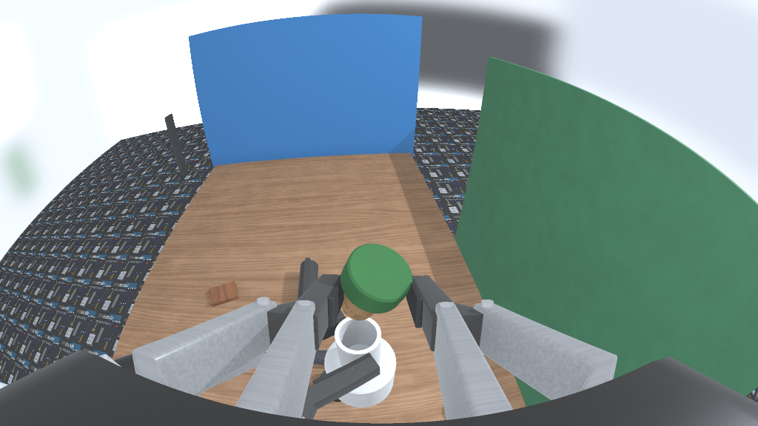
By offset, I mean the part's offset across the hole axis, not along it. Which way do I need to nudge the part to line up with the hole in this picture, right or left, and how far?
Left, 1.0 mm
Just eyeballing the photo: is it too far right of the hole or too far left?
It's too far right.
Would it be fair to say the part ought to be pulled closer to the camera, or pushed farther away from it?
pulled
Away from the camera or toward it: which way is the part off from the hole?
away
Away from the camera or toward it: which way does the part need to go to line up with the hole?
toward
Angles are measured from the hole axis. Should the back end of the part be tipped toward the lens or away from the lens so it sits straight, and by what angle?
Away from the lens, 10°
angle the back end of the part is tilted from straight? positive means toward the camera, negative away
+10°
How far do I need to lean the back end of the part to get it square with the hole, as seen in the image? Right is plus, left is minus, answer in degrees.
-20°
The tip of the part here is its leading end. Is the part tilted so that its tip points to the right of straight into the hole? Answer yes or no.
no
